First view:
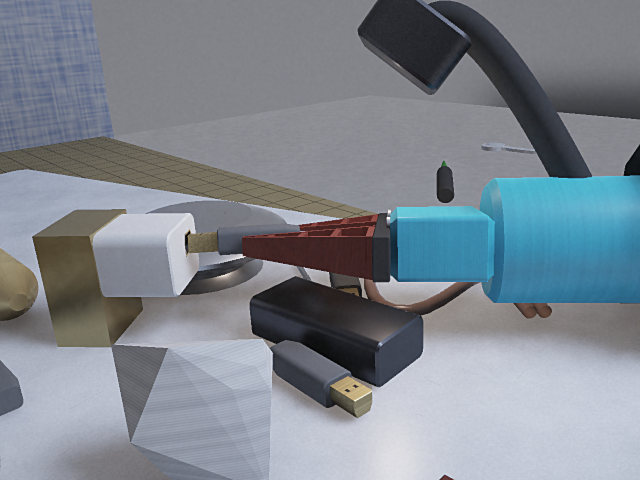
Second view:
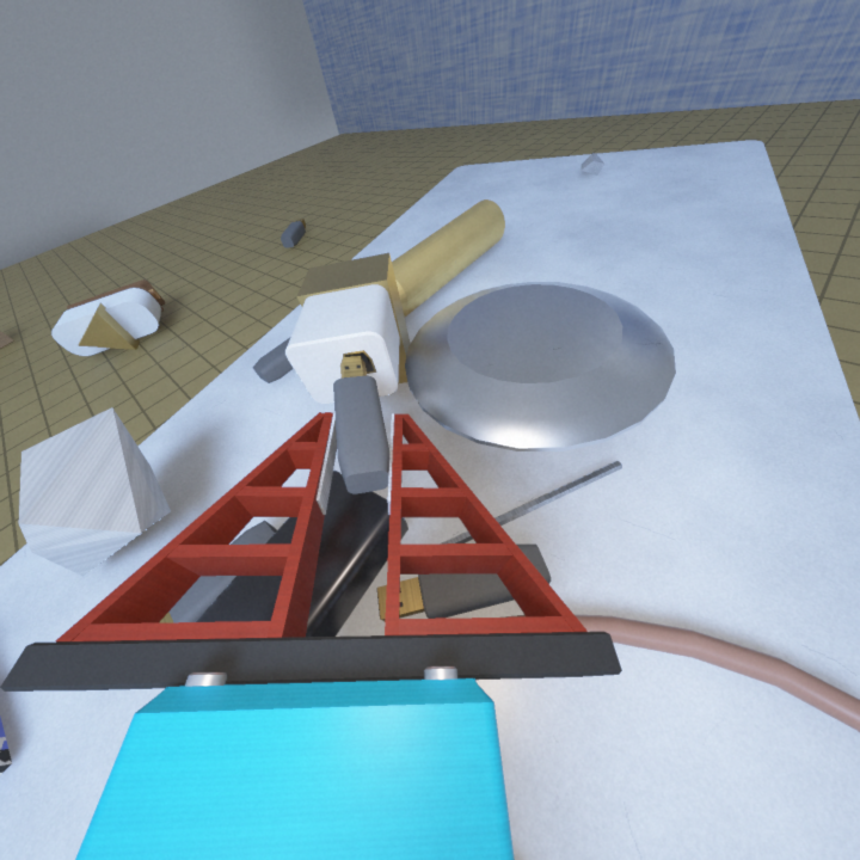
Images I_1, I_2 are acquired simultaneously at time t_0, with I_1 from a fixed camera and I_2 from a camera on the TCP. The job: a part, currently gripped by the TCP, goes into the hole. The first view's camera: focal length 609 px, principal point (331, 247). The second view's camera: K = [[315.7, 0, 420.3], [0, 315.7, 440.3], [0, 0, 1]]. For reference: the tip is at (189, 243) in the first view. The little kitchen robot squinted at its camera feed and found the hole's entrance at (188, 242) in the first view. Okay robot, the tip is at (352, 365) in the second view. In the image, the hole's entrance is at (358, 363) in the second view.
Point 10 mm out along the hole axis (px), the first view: (212, 241)
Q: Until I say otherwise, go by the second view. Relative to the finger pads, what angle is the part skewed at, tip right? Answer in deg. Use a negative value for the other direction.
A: -11
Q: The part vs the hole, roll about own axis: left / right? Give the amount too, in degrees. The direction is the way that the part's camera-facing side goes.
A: 13° right
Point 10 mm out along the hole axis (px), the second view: (355, 384)
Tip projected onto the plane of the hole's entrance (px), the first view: (187, 243)
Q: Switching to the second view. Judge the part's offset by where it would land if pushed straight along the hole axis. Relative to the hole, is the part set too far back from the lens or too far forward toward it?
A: Too far back from the lens, 0.7 mm.
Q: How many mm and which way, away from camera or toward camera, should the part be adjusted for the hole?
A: 0.7 mm toward the camera.
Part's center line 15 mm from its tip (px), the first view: (226, 240)
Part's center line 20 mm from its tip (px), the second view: (358, 408)
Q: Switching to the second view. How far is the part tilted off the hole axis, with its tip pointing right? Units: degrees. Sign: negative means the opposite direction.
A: -10
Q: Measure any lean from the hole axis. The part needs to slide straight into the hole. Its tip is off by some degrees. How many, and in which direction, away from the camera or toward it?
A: 4 degrees, away from the camera.
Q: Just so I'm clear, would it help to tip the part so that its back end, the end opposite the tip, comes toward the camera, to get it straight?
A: No
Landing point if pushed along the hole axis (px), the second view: (353, 364)
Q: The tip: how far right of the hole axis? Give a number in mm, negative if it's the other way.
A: -1.6
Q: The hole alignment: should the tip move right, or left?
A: Right
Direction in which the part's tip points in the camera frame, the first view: [-0.99, 0.07, -0.08]
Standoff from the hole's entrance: 0.9 mm
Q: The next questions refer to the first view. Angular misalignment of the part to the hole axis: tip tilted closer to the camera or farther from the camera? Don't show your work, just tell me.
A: Closer
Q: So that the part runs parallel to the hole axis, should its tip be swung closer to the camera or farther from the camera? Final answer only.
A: Farther
